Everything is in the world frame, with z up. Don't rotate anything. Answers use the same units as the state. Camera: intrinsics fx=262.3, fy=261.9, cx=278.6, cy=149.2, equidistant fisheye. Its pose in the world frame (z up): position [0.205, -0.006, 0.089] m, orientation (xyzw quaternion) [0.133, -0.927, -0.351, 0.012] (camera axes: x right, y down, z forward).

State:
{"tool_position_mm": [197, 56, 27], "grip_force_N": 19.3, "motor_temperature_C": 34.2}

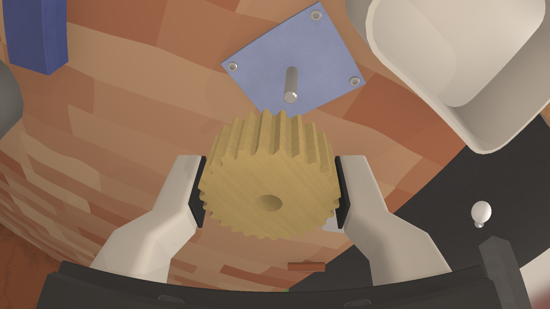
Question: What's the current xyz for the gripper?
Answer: [197, 56, 27]
